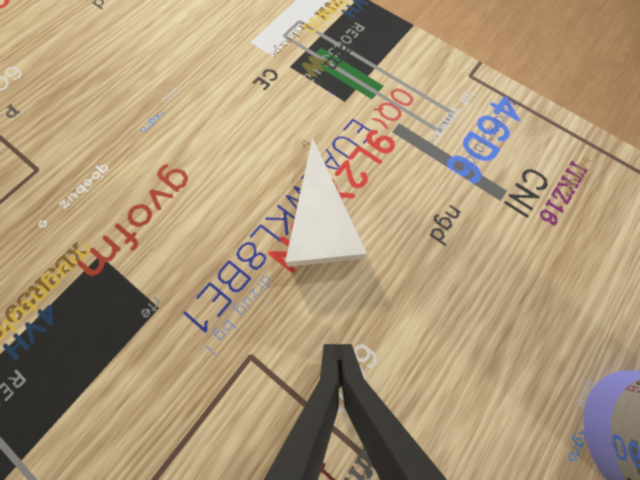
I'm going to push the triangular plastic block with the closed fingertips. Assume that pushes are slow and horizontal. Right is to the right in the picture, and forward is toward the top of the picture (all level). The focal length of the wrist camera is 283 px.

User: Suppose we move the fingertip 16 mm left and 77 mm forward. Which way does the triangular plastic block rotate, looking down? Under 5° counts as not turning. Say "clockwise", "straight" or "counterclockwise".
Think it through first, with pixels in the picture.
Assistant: The push goes from [337, 357] to [310, 222].
In the picture, it goes mostly up.
The center of mass is at [321, 218].
The push's line passes left of the center of mass.
Pushing up, left of the center of mass, turns it clockwise.
Answer: clockwise

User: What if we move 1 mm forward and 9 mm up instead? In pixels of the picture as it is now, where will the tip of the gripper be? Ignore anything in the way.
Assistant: [338, 357]
